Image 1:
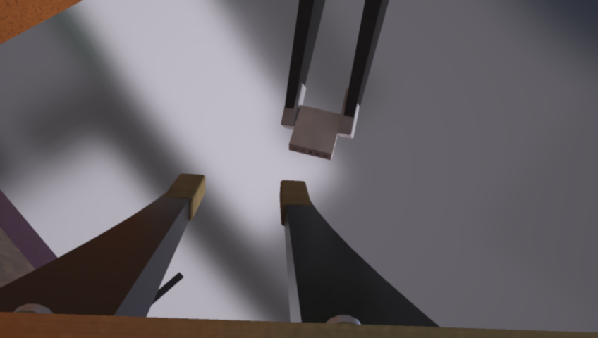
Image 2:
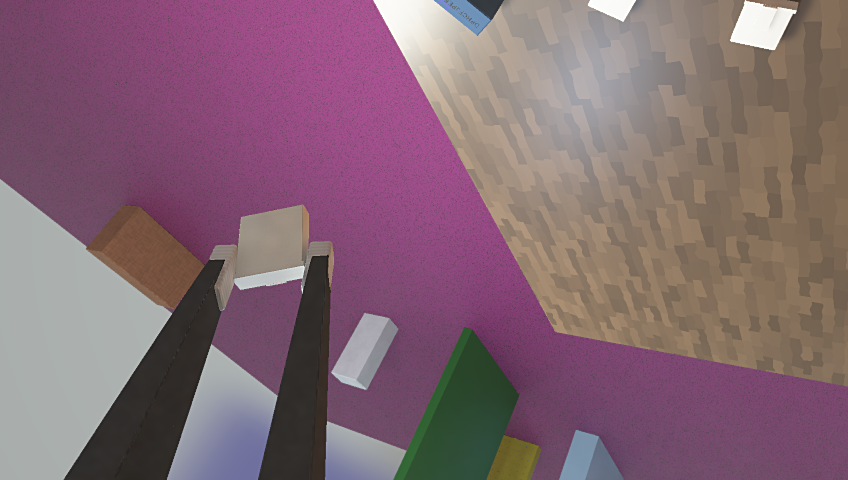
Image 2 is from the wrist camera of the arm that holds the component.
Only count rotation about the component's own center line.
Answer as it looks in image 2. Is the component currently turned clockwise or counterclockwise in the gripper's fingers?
Counterclockwise
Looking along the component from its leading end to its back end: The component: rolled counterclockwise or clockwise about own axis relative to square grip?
Clockwise
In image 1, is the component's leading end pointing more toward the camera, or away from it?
Toward
